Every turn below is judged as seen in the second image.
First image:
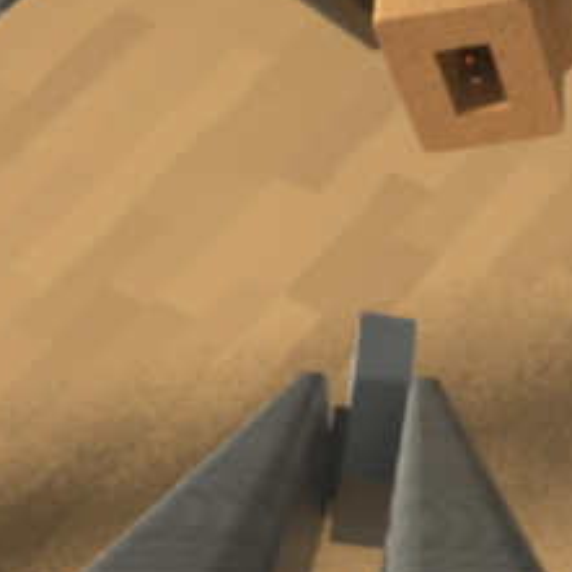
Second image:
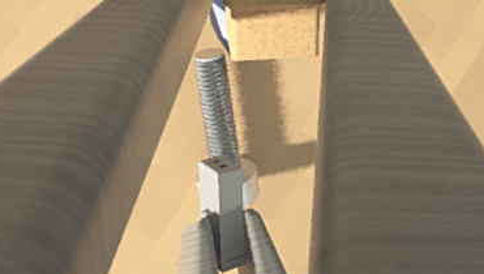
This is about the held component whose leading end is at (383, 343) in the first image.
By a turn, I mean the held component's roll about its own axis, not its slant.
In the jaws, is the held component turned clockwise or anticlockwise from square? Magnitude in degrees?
Anticlockwise, 8.5°
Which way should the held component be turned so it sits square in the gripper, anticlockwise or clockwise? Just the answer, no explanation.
Clockwise
